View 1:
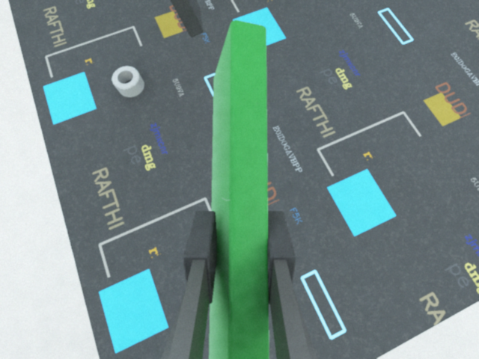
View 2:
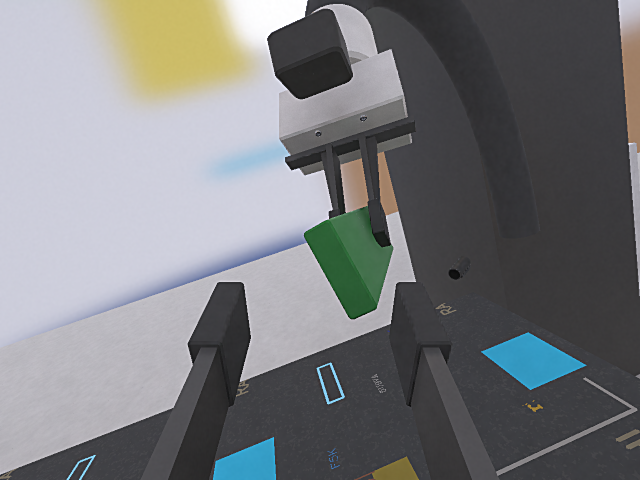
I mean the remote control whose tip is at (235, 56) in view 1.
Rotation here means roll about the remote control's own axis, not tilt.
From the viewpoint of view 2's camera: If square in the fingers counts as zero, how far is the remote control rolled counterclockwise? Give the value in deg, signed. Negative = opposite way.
15
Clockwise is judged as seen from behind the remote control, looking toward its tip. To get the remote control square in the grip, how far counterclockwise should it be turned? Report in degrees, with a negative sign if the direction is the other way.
15
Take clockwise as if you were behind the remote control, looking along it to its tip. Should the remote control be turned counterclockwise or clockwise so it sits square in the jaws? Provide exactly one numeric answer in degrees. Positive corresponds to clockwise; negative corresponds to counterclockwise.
-15
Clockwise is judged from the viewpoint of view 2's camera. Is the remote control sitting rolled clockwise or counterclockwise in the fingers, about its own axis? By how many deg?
Counterclockwise, 15 degrees
